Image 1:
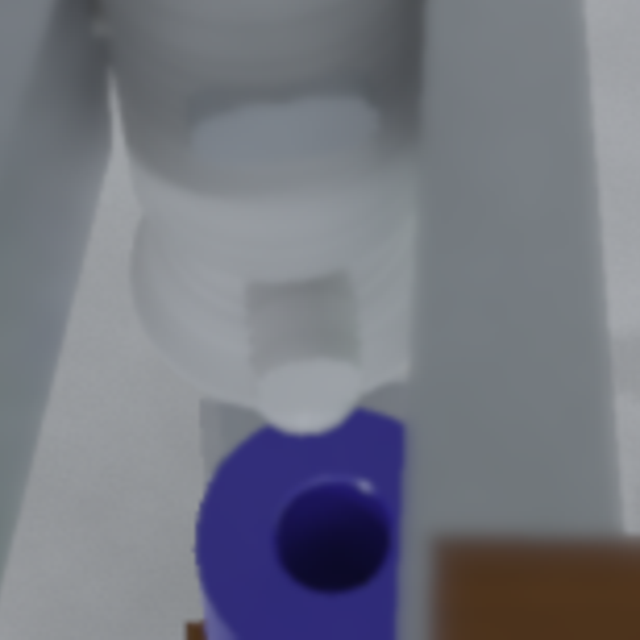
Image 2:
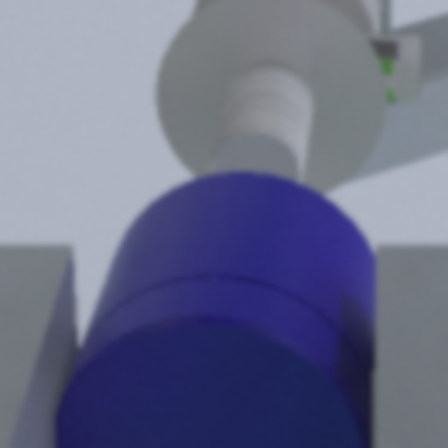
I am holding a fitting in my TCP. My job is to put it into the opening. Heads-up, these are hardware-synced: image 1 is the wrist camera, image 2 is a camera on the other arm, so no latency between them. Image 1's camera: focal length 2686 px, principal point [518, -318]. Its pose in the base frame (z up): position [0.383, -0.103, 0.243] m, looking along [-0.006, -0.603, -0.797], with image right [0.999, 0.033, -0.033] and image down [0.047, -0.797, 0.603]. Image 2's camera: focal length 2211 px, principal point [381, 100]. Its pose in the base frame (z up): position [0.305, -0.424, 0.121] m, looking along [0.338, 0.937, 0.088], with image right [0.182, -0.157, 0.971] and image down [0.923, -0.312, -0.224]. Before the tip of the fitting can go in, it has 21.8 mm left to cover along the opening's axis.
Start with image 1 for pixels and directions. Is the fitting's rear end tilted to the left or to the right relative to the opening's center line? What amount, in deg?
left, 1 deg
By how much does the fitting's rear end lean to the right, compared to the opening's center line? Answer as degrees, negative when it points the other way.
-1
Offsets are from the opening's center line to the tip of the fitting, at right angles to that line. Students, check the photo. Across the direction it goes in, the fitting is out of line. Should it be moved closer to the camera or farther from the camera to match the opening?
Closer
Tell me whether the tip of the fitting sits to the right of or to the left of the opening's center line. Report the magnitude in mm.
left, 1.2 mm
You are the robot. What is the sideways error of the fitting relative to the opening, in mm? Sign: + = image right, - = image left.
-1.2 mm
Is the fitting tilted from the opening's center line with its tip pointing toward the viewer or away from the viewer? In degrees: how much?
toward, 1 deg
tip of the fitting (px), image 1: [306, 383]
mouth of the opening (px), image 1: [333, 534]
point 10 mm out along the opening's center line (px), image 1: [329, 475]
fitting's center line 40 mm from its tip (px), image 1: [272, 52]
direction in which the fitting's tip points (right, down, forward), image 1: [-0.01, 0.67, 0.74]
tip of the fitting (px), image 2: [256, 172]
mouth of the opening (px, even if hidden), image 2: [246, 299]
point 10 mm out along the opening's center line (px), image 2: [259, 244]
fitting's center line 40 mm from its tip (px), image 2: [288, 14]
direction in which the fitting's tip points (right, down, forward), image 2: [-0.03, 0.36, -0.93]
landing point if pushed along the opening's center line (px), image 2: [228, 285]
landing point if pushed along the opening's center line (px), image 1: [316, 519]
